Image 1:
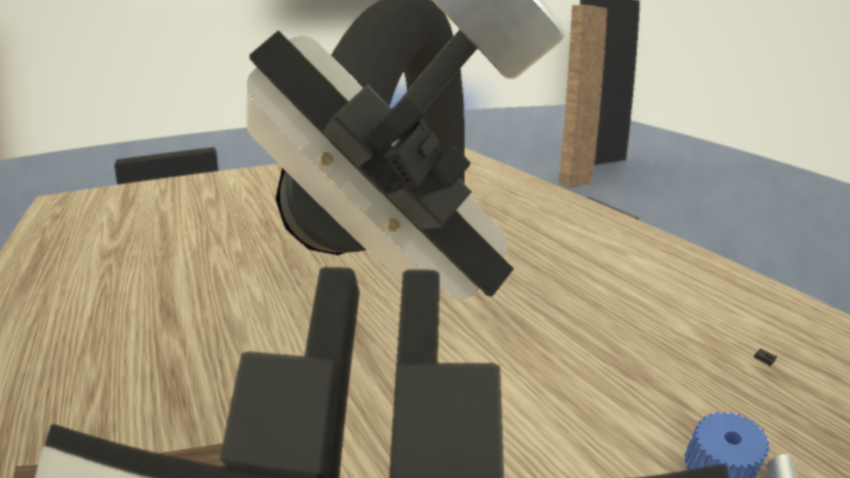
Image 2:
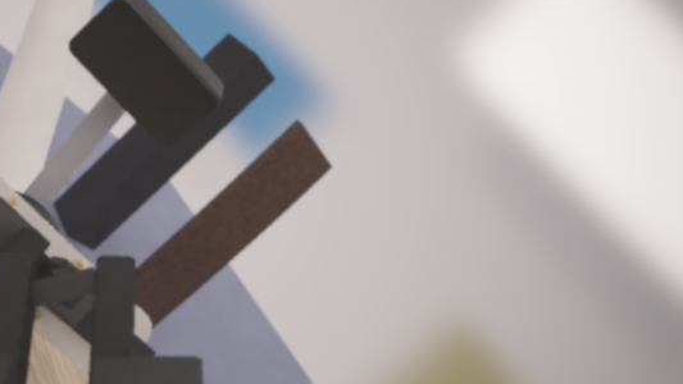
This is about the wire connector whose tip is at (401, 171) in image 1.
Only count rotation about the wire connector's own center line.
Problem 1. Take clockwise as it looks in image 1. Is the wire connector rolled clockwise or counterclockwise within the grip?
clockwise
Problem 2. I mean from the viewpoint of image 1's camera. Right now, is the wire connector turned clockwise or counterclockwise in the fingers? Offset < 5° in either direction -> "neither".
clockwise
